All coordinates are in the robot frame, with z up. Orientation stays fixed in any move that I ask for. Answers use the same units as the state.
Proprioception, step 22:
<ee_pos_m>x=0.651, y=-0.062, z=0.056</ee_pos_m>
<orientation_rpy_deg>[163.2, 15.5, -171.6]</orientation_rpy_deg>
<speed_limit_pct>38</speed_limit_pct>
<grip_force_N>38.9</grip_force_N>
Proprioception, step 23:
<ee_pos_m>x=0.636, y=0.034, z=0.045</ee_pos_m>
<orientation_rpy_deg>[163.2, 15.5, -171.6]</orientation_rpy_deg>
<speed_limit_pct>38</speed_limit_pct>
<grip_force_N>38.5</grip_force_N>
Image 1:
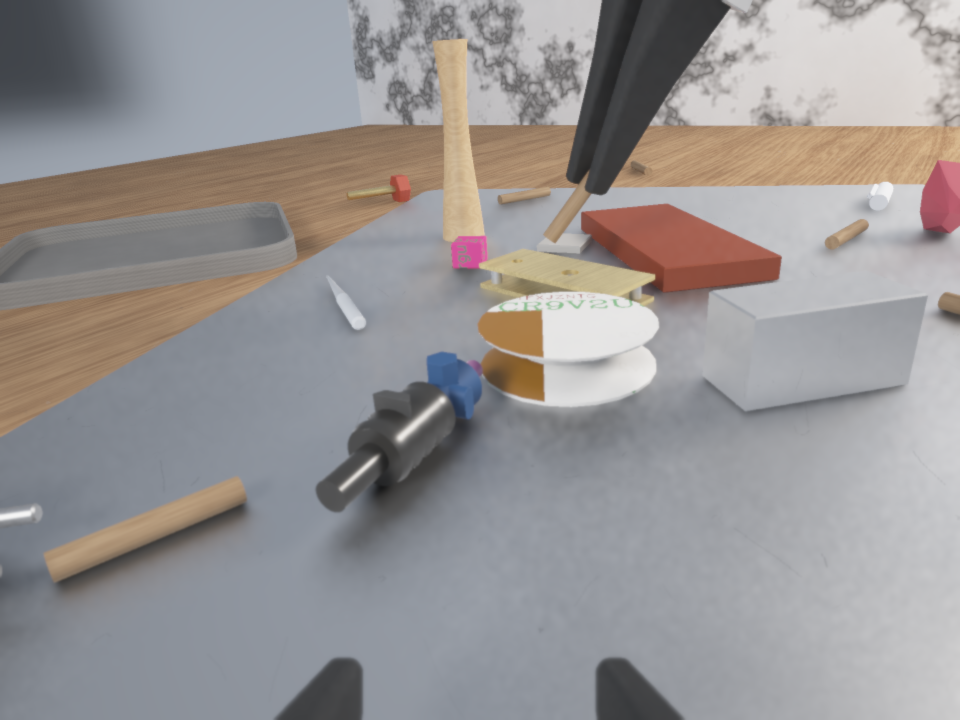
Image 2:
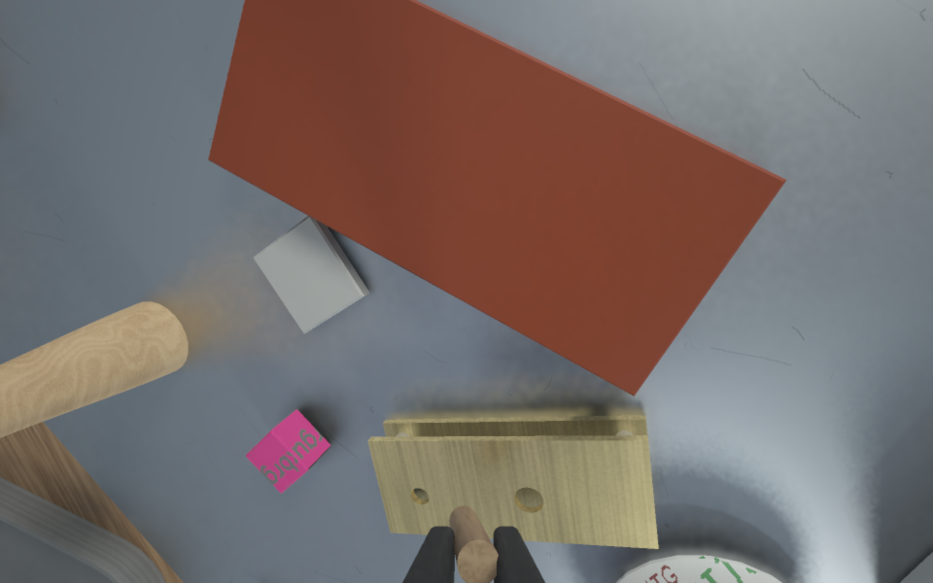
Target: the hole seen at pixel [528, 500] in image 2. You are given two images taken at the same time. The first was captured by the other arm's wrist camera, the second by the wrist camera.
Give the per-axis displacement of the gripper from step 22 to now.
x=-0.015, y=0.096, z=-0.011
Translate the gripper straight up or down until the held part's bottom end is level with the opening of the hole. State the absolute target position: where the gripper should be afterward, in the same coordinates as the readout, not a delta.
x=0.636, y=0.034, z=0.033
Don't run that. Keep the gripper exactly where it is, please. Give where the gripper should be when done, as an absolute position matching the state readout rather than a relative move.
x=0.636, y=0.034, z=0.045
